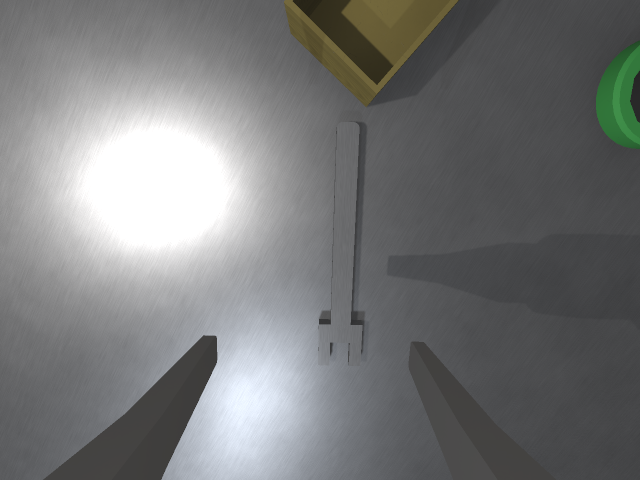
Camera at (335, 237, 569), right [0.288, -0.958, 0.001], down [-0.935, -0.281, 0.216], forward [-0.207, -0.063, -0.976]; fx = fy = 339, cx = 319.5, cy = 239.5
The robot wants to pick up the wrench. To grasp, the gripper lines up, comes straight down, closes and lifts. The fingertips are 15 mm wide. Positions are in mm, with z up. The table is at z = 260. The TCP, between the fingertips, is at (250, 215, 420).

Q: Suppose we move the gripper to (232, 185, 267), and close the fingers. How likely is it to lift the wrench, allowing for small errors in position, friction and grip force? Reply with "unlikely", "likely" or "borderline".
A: likely

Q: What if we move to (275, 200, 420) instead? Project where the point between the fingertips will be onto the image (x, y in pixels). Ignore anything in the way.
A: (357, 313)

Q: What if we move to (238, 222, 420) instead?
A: (292, 367)
